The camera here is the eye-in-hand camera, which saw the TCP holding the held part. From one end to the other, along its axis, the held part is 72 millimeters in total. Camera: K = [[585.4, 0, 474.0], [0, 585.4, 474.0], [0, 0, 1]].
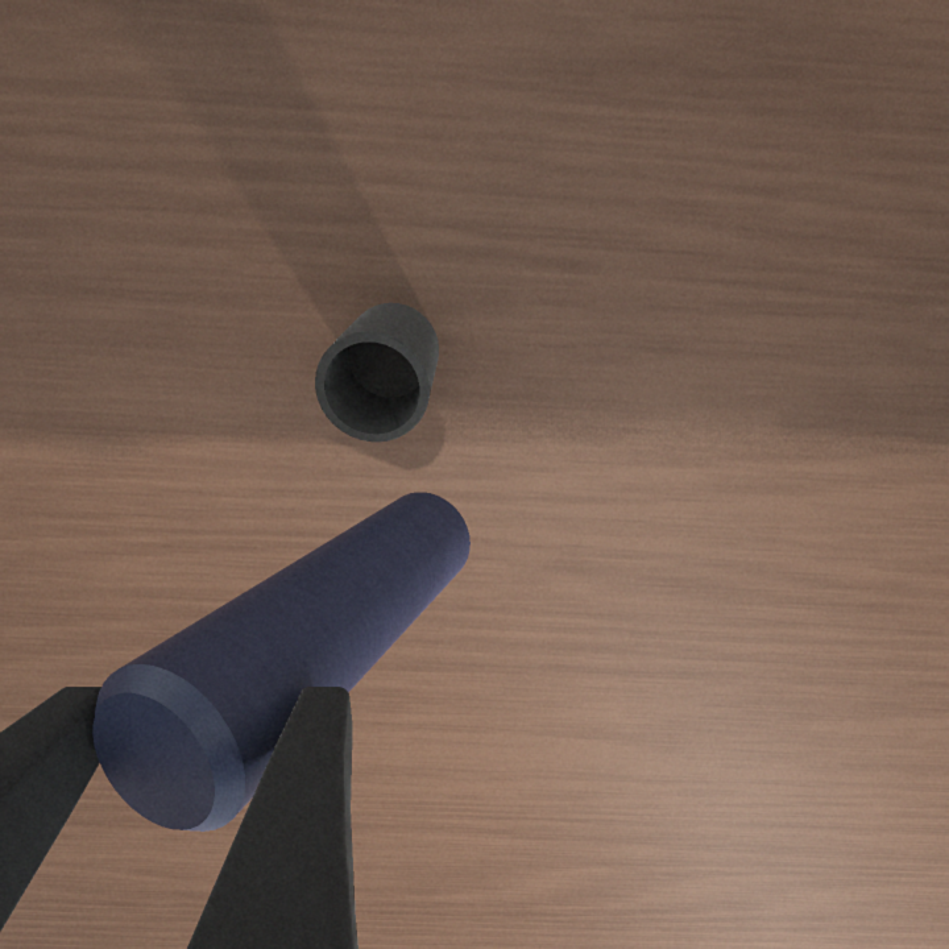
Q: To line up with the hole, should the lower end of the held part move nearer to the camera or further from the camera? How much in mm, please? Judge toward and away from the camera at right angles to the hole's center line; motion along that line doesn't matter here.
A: nearer, 23.5 mm
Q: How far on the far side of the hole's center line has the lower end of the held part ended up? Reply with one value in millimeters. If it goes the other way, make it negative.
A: 23.5
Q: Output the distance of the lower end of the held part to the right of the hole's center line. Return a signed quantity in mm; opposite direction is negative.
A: 20.1
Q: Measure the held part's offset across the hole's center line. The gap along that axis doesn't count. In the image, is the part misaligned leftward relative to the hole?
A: No
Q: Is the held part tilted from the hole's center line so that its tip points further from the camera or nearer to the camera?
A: further
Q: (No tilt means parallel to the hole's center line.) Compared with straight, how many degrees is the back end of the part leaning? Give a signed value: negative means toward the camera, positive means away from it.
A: -4°
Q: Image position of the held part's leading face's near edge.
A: (440, 502)
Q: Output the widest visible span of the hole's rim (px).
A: 98 px
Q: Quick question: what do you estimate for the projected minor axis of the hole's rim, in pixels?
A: 89 px
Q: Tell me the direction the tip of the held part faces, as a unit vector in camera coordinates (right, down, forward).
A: [0.33, -0.24, 0.91]
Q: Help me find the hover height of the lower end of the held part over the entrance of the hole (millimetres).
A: 12.9 mm
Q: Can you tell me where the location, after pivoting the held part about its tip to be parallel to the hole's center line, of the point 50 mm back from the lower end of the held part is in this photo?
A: (403, 722)
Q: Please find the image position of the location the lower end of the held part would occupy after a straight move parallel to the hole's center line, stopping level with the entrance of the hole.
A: (433, 506)
